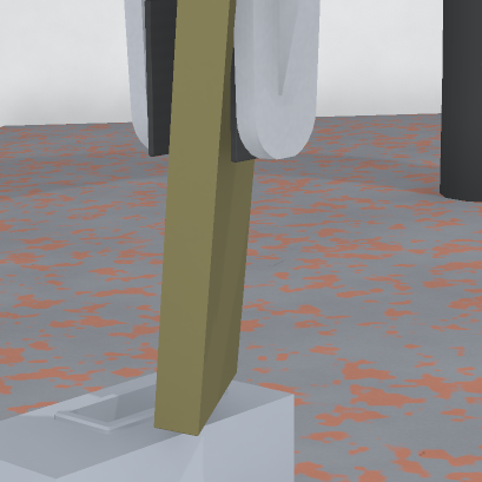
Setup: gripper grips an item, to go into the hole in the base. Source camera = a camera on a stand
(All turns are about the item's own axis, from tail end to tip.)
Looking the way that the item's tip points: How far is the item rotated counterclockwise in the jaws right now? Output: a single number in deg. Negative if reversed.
+26
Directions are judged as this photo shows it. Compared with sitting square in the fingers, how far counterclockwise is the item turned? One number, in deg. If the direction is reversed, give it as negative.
+26
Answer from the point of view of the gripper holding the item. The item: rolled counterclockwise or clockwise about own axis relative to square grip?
Counterclockwise
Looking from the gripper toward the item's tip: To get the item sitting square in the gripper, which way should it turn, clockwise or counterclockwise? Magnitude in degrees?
Clockwise, 26°
